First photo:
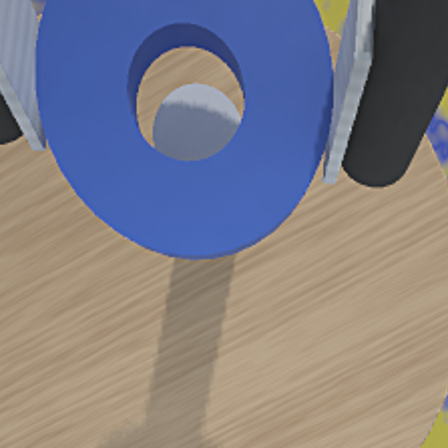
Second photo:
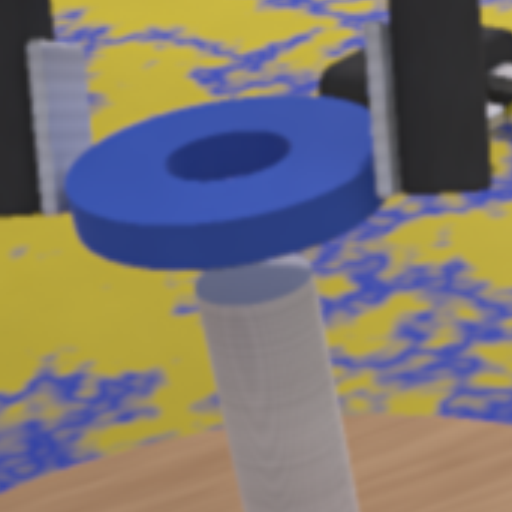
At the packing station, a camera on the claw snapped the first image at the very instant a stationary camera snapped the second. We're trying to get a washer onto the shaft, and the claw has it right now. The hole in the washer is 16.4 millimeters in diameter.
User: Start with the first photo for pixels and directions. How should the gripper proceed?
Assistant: It's lined up and straight, so slide it straight on.
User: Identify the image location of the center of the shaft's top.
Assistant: (198, 137)
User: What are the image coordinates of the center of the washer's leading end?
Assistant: (191, 112)
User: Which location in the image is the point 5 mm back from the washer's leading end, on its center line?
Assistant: (187, 98)
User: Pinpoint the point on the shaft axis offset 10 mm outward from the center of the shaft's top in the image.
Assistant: (192, 115)
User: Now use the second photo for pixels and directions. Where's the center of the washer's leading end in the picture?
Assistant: (237, 200)
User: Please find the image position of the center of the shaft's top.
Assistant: (253, 278)
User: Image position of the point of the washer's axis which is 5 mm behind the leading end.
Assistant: (230, 165)
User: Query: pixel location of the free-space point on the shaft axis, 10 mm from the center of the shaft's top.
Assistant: (239, 211)
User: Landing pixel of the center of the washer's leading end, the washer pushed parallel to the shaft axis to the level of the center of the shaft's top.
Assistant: (253, 278)
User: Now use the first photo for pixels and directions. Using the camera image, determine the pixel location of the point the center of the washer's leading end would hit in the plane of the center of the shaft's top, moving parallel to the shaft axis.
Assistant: (198, 137)
